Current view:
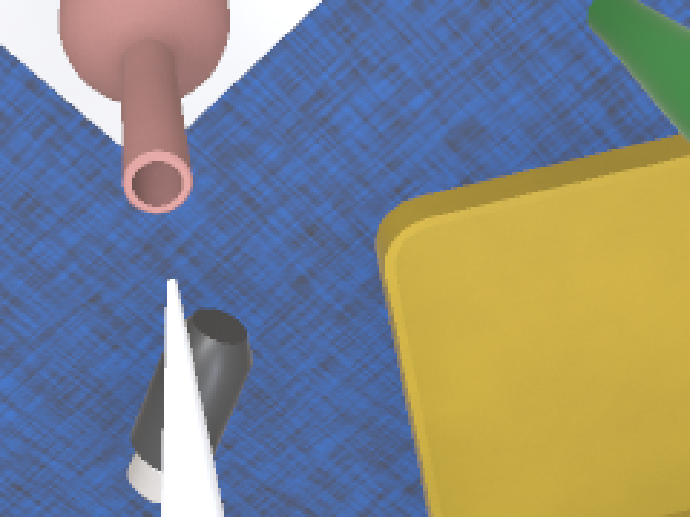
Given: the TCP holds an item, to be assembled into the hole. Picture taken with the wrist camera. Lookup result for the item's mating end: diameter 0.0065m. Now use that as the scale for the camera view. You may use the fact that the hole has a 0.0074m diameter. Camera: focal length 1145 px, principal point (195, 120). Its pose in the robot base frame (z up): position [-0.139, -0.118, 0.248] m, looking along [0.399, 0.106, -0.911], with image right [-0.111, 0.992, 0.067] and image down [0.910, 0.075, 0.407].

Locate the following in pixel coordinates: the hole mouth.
(157, 183)
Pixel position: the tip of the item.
(171, 283)
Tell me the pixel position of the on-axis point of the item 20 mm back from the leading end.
(180, 382)
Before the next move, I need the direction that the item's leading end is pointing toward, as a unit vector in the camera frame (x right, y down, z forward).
[-0.07, -0.41, 0.91]
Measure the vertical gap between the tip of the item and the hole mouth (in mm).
26.4
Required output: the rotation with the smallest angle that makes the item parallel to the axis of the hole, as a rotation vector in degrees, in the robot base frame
[0, 0, 0]
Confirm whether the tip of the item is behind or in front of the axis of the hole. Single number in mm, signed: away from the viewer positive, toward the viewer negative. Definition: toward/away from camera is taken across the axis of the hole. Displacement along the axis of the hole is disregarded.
0.3
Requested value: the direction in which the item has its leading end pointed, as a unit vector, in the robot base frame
[0.00, 0.00, -1.00]
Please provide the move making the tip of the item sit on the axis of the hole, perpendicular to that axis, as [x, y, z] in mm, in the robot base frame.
[-0.1, -0.8, 0.0]
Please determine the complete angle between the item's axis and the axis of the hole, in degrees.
0
